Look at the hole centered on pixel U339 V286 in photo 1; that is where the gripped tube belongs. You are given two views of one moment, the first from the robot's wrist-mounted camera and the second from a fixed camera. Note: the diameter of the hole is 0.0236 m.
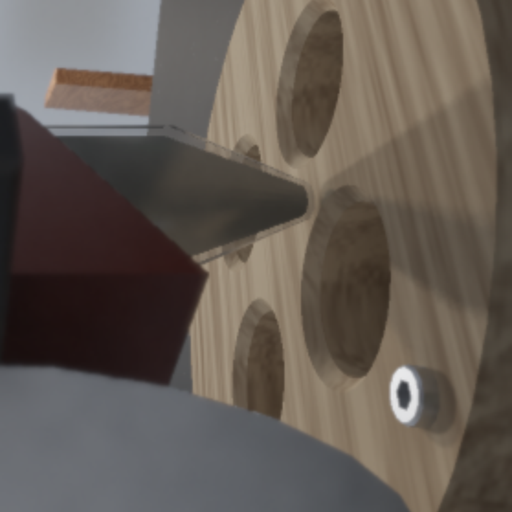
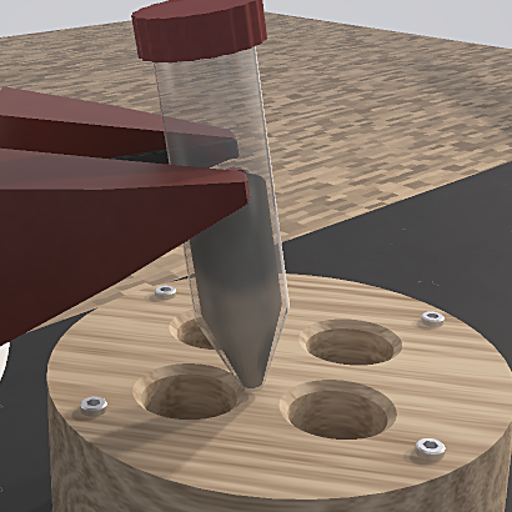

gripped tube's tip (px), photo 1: (305, 200)
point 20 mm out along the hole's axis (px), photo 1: (186, 270)
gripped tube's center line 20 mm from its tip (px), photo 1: (170, 200)
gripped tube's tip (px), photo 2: (253, 386)
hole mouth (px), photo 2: (189, 390)
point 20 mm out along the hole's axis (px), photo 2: (189, 315)
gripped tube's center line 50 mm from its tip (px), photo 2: (224, 193)
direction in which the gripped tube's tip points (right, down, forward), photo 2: [0.15, 0.94, 0.31]
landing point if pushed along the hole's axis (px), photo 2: (252, 392)
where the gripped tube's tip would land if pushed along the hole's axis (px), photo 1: (316, 201)
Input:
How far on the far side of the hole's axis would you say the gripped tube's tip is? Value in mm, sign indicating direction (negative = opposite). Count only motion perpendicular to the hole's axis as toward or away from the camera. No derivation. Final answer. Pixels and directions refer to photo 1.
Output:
+10.4
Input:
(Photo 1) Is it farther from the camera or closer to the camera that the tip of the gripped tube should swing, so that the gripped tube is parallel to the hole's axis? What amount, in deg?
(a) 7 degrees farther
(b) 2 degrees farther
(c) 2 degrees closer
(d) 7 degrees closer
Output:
d
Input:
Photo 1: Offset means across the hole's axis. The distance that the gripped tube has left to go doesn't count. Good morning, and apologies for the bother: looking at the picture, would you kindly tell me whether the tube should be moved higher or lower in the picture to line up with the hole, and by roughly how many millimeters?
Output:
Lower, by 11.6 mm
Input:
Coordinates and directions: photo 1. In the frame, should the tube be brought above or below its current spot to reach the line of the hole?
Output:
Below
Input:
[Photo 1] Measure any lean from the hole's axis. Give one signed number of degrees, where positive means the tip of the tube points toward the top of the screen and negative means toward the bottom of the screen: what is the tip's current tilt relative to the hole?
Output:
6
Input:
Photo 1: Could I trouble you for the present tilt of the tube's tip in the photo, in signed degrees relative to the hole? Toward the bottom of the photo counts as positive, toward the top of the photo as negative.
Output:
-6°
